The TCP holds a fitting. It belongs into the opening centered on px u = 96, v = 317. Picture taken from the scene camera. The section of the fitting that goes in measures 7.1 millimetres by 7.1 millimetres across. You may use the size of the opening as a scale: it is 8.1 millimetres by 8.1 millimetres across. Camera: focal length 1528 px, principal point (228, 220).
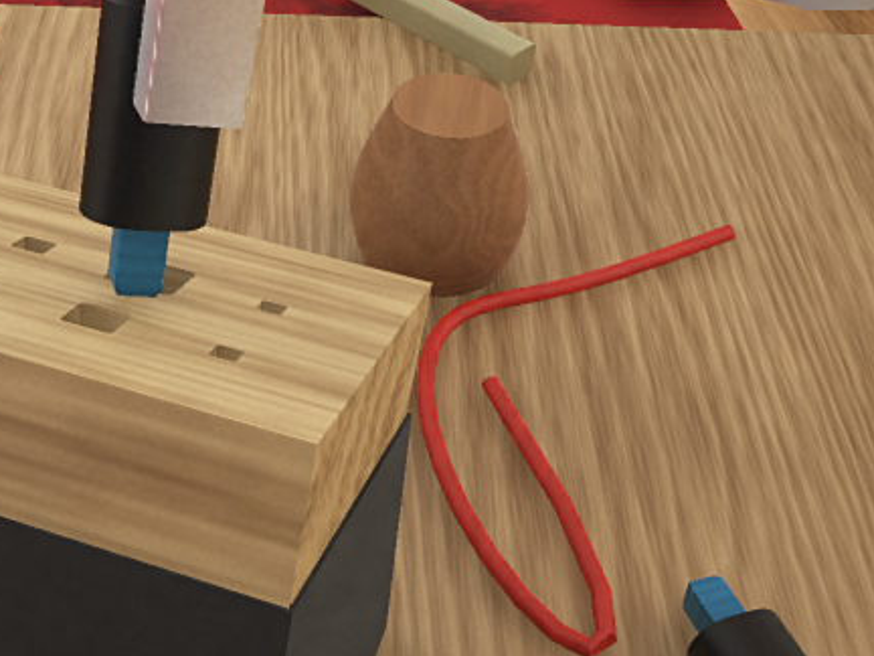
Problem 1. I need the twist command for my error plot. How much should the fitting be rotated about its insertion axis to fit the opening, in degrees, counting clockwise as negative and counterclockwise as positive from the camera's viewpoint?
-32°
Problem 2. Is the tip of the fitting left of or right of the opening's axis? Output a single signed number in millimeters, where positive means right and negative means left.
4.7
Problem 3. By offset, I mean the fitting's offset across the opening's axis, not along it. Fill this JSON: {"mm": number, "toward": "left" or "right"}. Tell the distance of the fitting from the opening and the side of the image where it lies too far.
{"mm": 4.7, "toward": "right"}
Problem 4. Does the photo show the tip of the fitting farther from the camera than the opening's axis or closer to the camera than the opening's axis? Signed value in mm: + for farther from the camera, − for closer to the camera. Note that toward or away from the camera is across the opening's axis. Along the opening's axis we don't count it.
8.1
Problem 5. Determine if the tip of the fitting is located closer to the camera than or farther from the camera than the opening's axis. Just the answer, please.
Farther
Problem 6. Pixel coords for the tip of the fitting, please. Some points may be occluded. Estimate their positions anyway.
(133, 288)
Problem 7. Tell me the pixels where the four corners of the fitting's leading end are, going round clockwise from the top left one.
(111, 280), (149, 282), (156, 297), (117, 295)
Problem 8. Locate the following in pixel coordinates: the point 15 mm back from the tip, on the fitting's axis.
(145, 191)
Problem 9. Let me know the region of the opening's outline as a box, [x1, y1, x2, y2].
[58, 301, 134, 334]
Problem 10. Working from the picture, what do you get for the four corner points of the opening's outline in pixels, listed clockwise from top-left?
(58, 319), (82, 301), (134, 315), (111, 334)
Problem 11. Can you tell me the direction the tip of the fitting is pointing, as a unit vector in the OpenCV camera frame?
[-0.14, 0.94, 0.33]
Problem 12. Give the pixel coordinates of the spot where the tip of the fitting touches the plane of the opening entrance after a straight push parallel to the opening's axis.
(132, 299)
